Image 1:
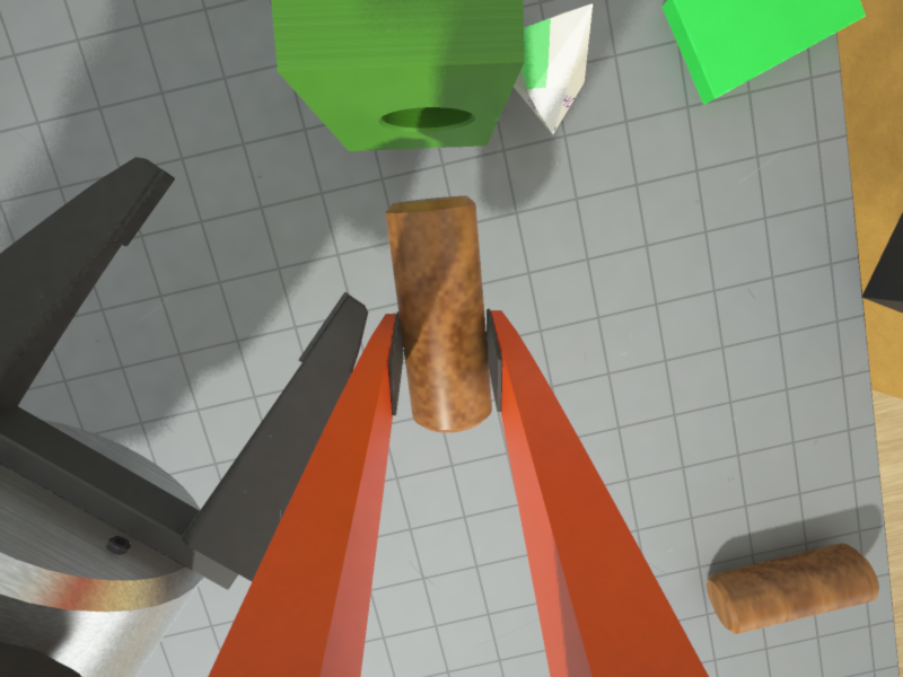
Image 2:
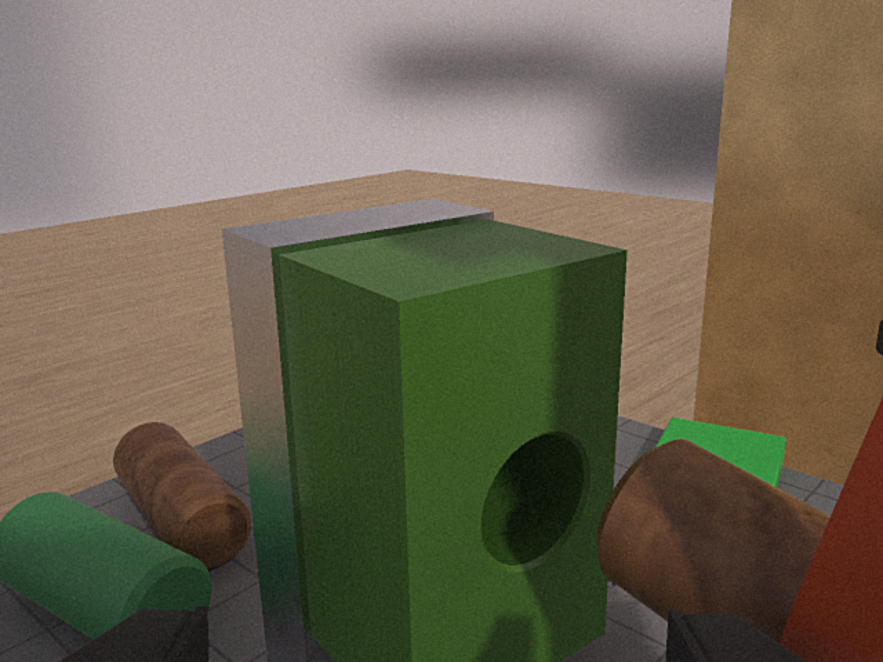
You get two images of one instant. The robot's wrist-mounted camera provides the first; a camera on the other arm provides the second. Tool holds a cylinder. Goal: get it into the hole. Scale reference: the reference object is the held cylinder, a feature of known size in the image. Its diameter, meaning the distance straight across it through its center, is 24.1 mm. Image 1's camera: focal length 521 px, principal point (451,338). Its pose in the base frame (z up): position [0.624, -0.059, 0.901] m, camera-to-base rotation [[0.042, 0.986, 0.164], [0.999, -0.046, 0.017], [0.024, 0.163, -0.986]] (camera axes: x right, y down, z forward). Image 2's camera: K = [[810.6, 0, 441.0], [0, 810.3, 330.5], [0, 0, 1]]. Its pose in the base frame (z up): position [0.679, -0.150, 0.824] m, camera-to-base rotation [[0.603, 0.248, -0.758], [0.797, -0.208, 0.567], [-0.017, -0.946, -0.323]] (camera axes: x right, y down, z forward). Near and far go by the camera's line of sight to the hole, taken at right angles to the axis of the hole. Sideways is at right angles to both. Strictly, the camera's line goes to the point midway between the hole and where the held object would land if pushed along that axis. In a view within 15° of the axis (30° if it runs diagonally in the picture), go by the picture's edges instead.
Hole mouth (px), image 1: (427,120)
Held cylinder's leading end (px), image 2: (640,503)
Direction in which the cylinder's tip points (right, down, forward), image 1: [-0.10, -0.95, -0.30]
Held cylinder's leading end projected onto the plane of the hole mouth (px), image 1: (425,110)
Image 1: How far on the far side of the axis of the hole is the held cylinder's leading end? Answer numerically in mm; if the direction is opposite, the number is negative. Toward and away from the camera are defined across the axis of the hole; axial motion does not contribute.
-10.1
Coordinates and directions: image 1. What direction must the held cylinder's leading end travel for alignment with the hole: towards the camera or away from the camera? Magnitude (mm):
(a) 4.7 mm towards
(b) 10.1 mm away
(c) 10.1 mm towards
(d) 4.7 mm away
b
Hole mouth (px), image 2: (538,502)
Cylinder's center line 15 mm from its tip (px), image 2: (727,558)
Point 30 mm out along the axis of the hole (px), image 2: (677,584)
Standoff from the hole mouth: 22.3 mm
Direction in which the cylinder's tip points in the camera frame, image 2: [-0.65, -0.36, 0.67]
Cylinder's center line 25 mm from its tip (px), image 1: (439,292)
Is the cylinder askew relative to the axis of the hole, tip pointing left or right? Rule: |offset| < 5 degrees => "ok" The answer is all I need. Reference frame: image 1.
ok
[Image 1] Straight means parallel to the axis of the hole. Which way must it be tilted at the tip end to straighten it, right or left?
right
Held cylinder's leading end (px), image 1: (429,199)
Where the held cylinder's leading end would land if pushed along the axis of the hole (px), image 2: (538,451)
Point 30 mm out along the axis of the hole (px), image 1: (432,231)
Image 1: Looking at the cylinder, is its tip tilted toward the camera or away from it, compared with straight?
toward
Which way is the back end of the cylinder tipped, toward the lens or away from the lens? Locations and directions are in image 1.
Away from the lens
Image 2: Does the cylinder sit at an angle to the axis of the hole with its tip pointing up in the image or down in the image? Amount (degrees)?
4 degrees up
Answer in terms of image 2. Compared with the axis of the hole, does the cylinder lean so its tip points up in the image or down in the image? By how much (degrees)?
4 degrees up
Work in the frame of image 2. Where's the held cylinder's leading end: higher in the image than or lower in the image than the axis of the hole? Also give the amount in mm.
7.8 mm higher
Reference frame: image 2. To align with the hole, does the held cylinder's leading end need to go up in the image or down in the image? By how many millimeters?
7.8 mm down
